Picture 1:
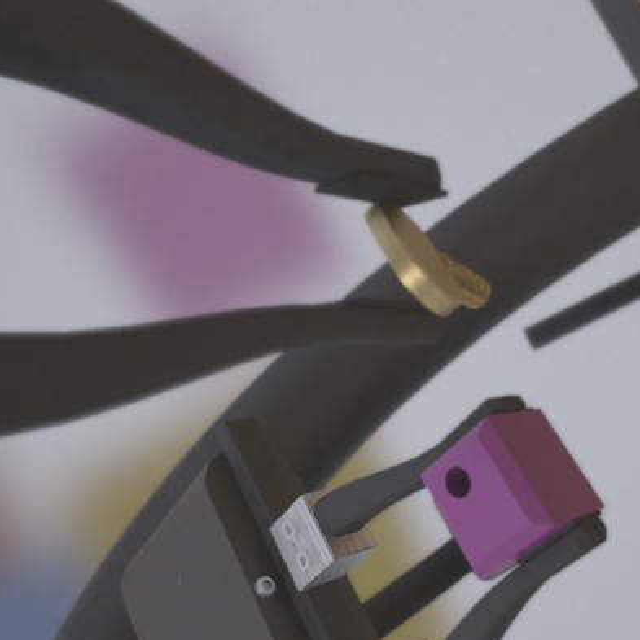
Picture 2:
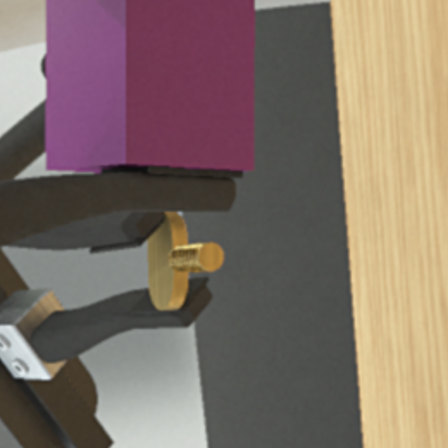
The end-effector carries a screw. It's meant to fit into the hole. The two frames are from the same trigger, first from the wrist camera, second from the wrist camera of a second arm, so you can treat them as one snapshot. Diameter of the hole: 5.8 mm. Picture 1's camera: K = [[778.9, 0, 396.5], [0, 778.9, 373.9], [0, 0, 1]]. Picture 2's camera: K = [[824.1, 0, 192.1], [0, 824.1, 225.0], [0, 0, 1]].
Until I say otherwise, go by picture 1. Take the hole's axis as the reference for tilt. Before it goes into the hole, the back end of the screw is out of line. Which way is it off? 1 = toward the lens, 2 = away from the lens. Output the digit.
1
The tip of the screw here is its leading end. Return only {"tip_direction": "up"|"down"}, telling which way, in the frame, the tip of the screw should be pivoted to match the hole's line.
{"tip_direction": "up"}
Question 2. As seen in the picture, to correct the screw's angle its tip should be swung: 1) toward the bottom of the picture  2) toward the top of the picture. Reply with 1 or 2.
2
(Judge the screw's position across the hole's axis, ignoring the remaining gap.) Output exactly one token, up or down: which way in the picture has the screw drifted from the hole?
up
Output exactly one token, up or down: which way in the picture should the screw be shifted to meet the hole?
down
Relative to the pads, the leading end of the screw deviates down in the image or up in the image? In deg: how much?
down, 10°
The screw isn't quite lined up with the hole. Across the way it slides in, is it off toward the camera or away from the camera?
toward
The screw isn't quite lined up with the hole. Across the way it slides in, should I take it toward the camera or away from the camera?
away
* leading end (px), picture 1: (476, 293)
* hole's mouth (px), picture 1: (457, 482)
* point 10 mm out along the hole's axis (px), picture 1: (421, 491)
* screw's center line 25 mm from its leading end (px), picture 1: (393, 243)
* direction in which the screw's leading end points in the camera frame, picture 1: [0.52, 0.17, 0.84]
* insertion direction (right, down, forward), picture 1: [0.67, -0.05, 0.74]
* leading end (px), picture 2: (211, 256)
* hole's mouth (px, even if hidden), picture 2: (93, 126)
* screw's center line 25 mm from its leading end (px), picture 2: (157, 260)
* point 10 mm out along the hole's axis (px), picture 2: (55, 132)
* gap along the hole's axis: 9 mm
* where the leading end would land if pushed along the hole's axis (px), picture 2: (248, 258)
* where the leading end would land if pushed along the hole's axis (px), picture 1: (509, 294)
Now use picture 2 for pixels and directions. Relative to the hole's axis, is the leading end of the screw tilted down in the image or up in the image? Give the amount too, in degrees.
up, 5°
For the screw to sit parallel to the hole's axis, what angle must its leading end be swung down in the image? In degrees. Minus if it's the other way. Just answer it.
5
